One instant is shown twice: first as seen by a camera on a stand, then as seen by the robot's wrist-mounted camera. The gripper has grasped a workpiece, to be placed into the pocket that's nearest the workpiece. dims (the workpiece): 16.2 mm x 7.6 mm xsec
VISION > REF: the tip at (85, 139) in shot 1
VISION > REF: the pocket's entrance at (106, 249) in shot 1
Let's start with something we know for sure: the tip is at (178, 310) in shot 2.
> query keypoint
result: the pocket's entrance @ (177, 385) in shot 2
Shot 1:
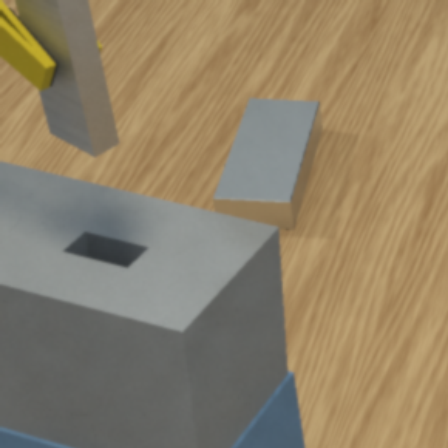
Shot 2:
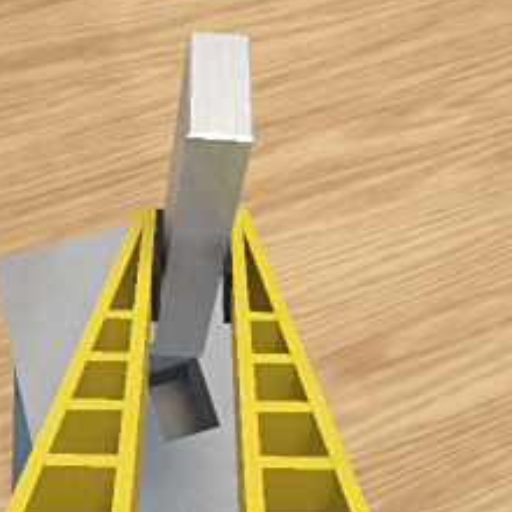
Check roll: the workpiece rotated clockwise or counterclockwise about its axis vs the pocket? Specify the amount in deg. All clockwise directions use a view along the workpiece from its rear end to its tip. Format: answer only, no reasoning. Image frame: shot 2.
Clockwise, 17.9°

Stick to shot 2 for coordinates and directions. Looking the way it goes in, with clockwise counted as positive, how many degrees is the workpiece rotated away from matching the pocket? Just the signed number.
+17.9

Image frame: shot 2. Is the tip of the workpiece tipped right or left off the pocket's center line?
Left

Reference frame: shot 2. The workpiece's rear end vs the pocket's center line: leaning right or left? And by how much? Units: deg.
Right, 5.2°

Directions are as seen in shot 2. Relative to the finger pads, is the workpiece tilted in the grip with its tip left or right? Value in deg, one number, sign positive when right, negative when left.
-5.2

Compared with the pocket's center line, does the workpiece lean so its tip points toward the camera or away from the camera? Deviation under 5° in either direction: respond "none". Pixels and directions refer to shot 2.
none

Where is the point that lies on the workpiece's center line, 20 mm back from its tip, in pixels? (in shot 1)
(67, 65)

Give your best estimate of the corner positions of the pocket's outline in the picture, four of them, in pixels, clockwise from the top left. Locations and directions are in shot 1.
(62, 251), (85, 231), (149, 247), (127, 268)

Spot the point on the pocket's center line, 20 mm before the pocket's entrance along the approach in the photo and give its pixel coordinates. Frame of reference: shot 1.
(94, 180)

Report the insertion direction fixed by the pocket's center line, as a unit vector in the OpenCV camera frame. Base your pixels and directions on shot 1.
[-0.06, 0.78, 0.62]

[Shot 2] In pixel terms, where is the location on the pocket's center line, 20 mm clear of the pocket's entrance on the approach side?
(176, 337)

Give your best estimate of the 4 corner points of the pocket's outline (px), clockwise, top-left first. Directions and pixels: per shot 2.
(135, 347), (189, 332), (220, 426), (164, 443)

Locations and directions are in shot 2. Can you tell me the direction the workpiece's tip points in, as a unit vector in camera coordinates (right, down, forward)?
[-0.11, 0.62, 0.78]

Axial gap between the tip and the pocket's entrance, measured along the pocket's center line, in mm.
31 mm

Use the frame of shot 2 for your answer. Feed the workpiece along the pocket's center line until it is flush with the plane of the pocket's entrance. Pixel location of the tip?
(178, 389)

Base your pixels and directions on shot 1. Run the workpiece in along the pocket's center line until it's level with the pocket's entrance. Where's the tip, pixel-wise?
(103, 249)

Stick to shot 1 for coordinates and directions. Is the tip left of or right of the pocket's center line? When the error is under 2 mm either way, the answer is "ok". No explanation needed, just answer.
ok
